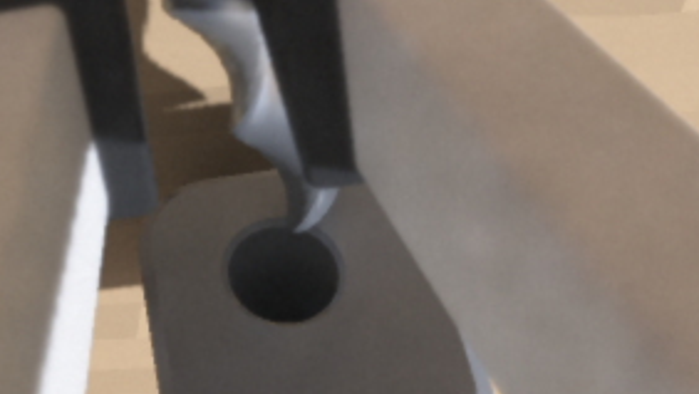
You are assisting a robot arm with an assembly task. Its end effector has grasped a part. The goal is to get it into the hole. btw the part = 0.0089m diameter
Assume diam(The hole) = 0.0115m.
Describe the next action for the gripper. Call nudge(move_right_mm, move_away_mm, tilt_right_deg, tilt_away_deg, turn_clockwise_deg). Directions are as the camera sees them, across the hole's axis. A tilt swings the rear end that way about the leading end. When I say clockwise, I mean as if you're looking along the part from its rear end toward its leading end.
nudge(-3.9, -8.0, 11, 1, 0)
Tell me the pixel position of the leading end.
(313, 200)
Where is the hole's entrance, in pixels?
(282, 270)
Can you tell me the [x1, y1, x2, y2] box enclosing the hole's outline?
[227, 223, 338, 320]
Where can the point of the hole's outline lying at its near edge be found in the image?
(286, 320)
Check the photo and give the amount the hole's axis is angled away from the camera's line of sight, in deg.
28 degrees
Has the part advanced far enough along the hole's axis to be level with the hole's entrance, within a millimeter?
yes
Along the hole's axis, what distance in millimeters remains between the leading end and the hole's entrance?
0.8 mm
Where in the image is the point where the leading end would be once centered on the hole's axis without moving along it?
(282, 266)
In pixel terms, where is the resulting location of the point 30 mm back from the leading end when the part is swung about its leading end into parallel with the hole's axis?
(300, 37)
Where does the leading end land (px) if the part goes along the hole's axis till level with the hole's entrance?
(313, 204)
